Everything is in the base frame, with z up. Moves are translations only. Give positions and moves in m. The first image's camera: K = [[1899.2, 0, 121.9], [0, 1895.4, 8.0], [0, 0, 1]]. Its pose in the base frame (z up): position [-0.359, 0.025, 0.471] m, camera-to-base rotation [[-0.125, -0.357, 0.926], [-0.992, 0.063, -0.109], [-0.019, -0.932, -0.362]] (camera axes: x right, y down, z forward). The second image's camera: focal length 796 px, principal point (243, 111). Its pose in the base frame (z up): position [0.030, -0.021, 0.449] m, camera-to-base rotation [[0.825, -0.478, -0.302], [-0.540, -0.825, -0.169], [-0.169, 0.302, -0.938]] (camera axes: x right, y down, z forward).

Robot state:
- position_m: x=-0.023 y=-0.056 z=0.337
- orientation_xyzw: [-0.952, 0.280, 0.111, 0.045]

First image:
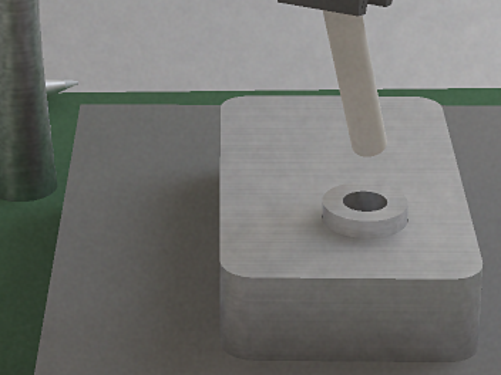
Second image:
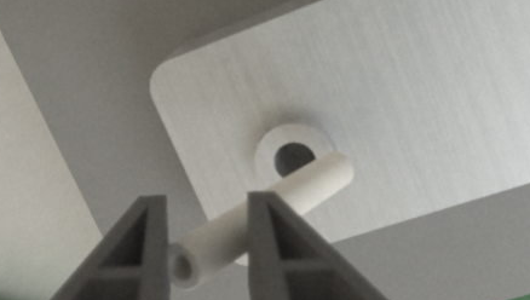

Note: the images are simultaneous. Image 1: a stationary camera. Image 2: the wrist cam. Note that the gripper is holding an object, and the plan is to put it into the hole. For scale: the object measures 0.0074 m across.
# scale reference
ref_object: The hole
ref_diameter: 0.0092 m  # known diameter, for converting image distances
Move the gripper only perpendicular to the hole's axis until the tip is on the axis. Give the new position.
x=-0.032 y=-0.053 z=0.337
